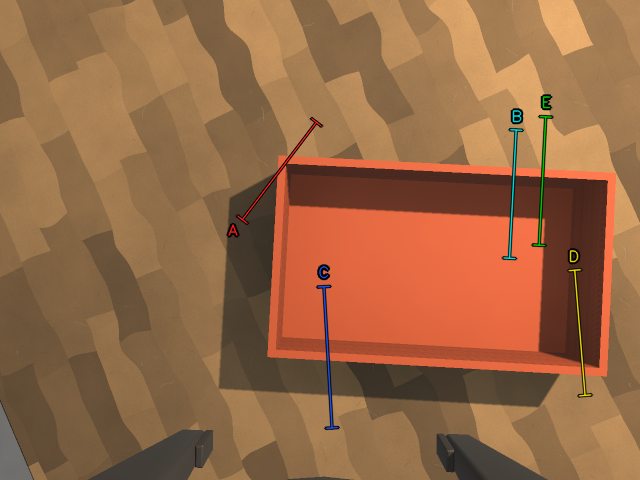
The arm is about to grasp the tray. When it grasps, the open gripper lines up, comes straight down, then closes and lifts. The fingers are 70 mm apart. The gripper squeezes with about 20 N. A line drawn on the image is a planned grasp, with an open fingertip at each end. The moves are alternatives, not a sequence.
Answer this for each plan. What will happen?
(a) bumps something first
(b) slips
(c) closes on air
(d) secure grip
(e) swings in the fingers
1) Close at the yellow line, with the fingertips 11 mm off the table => a
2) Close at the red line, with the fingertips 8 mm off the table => b
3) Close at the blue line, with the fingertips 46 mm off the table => c
